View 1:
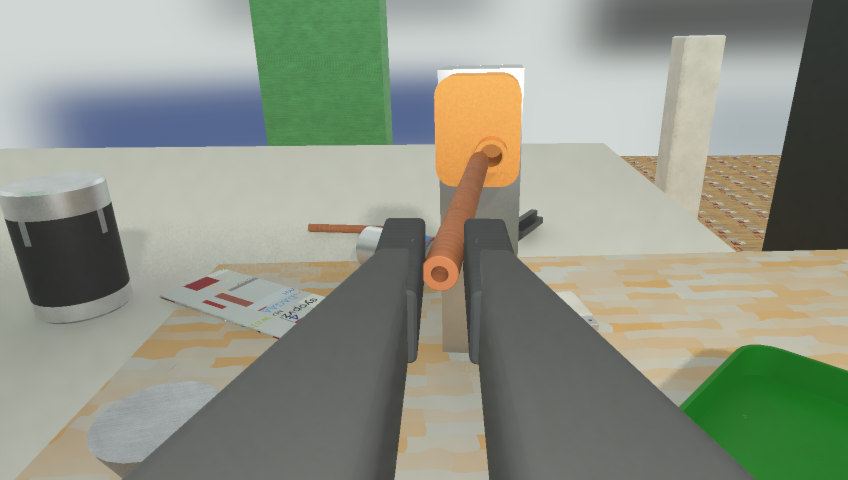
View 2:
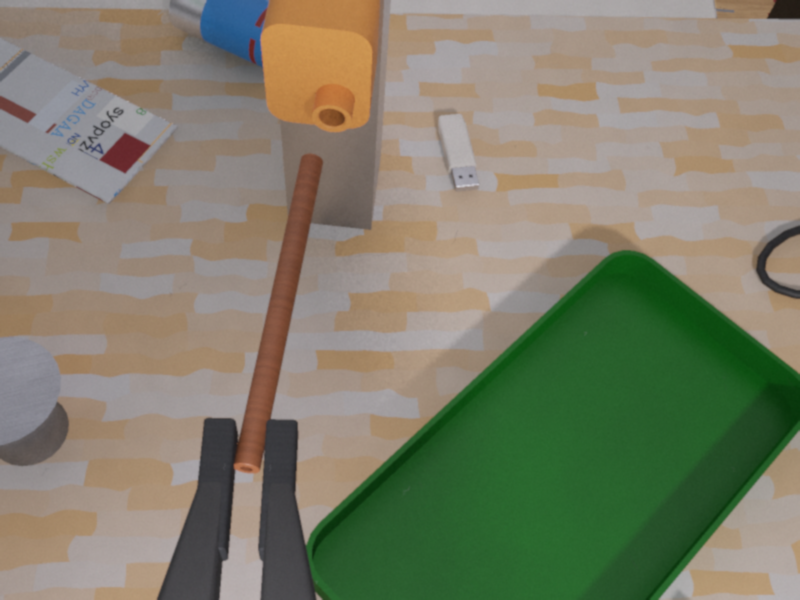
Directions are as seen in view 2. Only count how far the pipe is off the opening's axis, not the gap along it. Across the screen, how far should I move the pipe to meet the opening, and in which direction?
4.3 mm to the right
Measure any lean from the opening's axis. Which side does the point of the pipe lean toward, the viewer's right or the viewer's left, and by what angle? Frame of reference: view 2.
The viewer's right, 2°
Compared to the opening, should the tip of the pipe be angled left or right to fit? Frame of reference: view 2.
Left.
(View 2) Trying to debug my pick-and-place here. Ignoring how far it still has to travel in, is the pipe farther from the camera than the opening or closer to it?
Closer
